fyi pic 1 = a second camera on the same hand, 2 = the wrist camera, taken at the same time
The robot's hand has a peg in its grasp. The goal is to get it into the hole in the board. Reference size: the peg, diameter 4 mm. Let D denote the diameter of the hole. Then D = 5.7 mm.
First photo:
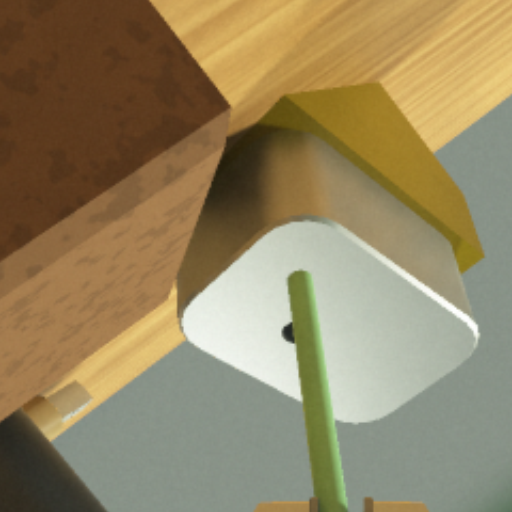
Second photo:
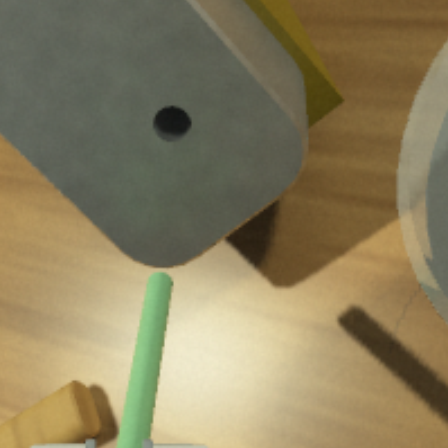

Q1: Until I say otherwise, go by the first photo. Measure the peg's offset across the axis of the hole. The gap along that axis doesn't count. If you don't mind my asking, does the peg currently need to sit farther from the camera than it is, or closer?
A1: farther

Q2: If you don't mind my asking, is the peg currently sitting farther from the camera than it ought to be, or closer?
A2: closer
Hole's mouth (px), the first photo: [297, 332]
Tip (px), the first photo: [299, 278]
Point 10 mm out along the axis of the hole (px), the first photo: [303, 374]
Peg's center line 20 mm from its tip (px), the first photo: [313, 376]
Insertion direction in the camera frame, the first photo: [-0.13, -0.79, 0.60]
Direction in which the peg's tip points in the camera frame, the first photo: [-0.12, -0.79, 0.60]
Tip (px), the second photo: [160, 281]
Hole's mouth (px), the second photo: [172, 124]
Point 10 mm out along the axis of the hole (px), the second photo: [165, 153]
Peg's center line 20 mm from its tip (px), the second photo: [147, 358]
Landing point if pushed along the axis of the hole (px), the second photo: [166, 250]
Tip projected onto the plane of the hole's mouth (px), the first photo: [293, 237]
